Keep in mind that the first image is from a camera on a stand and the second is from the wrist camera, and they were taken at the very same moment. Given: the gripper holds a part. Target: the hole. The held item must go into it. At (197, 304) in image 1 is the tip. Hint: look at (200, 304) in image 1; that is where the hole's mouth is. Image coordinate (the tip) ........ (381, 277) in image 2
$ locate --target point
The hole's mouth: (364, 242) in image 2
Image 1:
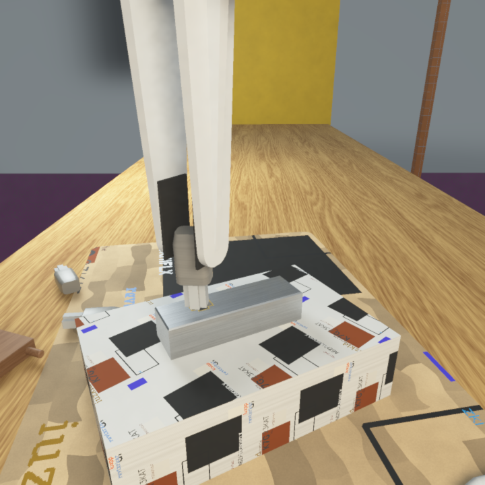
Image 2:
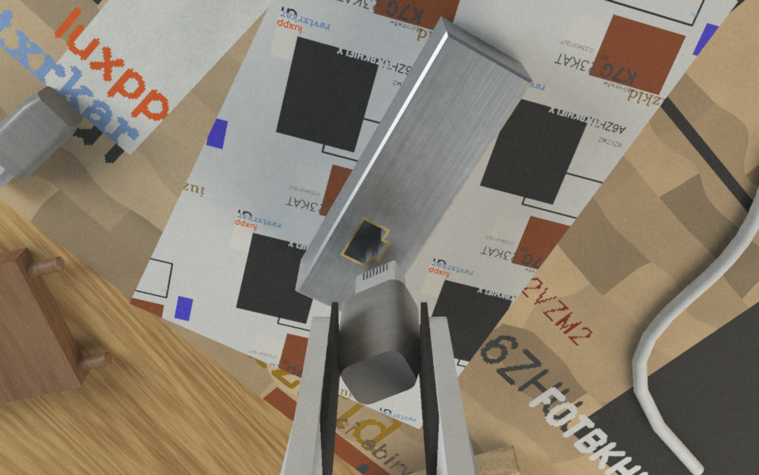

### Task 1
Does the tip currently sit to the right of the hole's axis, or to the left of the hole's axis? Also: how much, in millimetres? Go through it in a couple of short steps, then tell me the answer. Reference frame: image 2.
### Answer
Tip at (381, 277), hole at (364, 242)
Gap along the axis ≈ 5.6 mm
Pushed straight in, it lands at (381, 266)
Its miss has a component of 16.5 px to the right
Scale that way ≈ 3.62 px/mm
Offset = 16.5 / 3.62 = 4.6 mm
Answer: right, 4.6 mm

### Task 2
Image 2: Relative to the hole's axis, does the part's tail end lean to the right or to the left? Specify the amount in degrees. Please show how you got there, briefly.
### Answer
Tip at (381, 277)
30 mm back along its center line: (379, 343)
If it were straight, that would be at (381, 341)
The difference has a component of 1.6 px to the left
At about 4.22 px/mm, that's 1.6 / 4.22 = 0.4 mm
Its tail end leans asin(0.4 / 30) = 1° that way, so its tip points to the right
Answer: left, 1°

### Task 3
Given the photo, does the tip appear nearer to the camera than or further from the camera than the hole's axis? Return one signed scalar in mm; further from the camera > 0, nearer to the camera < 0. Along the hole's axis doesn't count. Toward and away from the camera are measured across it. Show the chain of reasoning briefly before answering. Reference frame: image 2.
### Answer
Image 2: tip at (381, 277), hole at (364, 242)
Image 1: tip at (197, 304), hole at (200, 304)
Let g be the gap along the axis, d the offset away from image 2's camera, and s the offset to the right in image 2
s ≈ 4.6 mm
In image 2 it looks 9.2 mm out along the axis: 0.46 g + 0.89 d - 0.02 s = 9.2
In image 1 it looks 0.3 mm out along the axis: 0.86 g - 0.39 d - 0.34 s = 0.3
Solving: g = 5.6 mm, d = 7.6 mm
Answer: 7.6

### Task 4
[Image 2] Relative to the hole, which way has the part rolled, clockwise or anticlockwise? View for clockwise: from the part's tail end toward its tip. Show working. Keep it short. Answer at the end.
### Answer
Across its tip, its midline runs from (362, 285) to (400, 268)
Matched to the hole, that would run from (370, 292) to (391, 260)
So it's rolled about 34° clockwise
Answer: clockwise

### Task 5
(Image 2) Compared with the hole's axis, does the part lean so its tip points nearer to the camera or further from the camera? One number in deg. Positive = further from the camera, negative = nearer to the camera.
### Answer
-1
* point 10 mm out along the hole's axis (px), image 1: (199, 289)
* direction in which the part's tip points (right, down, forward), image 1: [0.03, 0.92, 0.40]
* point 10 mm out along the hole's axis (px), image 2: (364, 260)
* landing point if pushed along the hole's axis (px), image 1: (197, 313)

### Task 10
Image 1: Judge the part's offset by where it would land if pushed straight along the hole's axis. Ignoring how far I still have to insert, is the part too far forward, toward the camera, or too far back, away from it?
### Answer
It's too far forward.

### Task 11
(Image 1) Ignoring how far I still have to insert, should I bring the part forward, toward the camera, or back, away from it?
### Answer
I should bring it back.
